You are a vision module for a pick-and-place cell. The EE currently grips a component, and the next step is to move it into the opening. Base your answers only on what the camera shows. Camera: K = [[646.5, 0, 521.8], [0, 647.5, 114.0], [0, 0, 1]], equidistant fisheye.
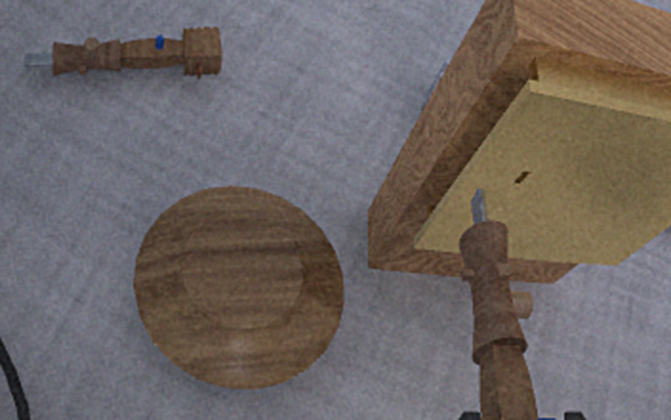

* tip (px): [477, 195]
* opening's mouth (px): [522, 178]
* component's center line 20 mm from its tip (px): [488, 275]
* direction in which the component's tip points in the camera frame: [-0.15, -0.71, 0.68]
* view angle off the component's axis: 53 degrees
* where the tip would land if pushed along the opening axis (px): [475, 170]

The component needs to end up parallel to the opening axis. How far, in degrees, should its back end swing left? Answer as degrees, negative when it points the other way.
2

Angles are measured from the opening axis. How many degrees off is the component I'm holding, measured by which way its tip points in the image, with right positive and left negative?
-2°

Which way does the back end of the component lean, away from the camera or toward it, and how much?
Toward the camera, 8 degrees.

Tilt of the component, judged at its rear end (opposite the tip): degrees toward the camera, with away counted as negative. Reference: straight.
8°

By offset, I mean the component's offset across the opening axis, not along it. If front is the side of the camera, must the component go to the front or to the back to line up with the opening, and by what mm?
To the back, 5 mm.

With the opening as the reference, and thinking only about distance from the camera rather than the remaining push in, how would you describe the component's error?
Closer to the camera than the target

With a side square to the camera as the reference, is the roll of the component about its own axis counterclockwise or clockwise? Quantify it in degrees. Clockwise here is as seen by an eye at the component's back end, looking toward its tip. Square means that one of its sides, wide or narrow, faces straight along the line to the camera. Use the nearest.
Hard to tell from this view: probably between 52 degrees clockwise and 16 degrees clockwise. A closer look or another angle would help.

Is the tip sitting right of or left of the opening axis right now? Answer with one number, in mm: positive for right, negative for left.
-10

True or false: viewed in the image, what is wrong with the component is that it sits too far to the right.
False

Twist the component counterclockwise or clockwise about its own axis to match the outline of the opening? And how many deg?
Unclear from this view: somewhere between 24 degrees clockwise and 12 degrees counterclockwise. I'd look again from closer, or from another side.
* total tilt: 8 degrees
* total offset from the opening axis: 12 mm
